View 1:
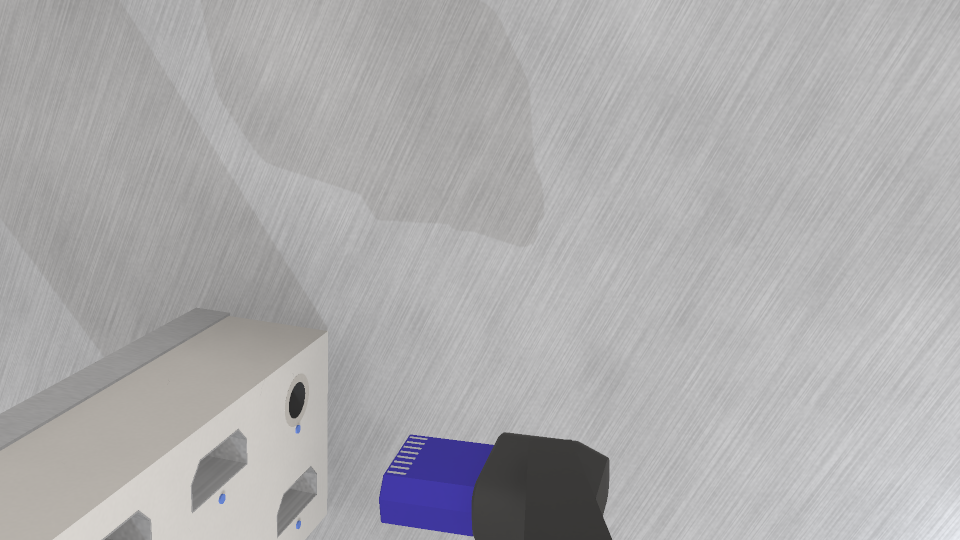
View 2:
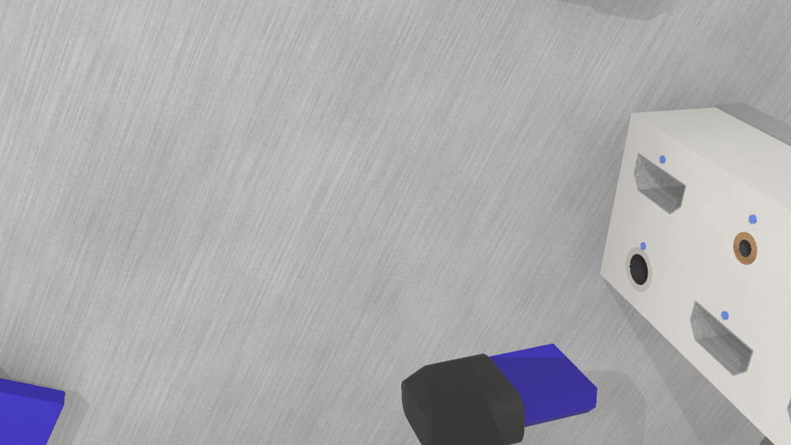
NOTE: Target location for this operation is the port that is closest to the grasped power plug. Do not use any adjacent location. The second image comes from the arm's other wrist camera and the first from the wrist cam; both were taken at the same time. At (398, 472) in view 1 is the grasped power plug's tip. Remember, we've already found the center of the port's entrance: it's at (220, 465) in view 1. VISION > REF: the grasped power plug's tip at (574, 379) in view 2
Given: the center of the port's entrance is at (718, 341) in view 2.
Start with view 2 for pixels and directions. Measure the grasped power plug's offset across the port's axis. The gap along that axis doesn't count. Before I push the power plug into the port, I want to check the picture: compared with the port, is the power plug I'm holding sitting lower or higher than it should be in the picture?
lower
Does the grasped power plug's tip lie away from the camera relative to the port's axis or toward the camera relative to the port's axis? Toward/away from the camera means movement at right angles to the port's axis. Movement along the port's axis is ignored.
away
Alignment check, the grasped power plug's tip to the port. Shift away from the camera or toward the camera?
toward
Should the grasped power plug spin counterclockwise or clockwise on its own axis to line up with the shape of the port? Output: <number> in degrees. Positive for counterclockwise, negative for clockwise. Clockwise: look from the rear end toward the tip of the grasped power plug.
-7
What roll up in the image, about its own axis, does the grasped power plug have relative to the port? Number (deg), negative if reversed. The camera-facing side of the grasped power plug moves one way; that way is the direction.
7
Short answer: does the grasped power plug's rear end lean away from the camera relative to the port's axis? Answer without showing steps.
yes
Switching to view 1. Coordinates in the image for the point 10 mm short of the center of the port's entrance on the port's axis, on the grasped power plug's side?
(266, 474)
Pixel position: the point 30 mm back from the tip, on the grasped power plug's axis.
(555, 494)
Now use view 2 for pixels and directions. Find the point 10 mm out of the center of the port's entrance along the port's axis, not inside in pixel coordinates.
(682, 346)
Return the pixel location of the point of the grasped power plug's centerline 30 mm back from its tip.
(450, 407)
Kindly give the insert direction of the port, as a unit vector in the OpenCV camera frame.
[0.95, -0.10, 0.29]
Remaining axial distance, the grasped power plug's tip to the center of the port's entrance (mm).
37 mm
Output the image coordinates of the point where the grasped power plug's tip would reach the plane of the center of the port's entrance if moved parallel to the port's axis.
(710, 356)
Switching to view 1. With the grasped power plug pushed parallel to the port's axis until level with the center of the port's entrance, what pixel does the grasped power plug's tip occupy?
(222, 439)
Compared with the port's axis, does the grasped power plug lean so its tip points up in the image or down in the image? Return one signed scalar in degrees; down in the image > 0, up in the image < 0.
3
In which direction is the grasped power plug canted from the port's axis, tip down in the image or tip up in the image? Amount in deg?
down, 3°
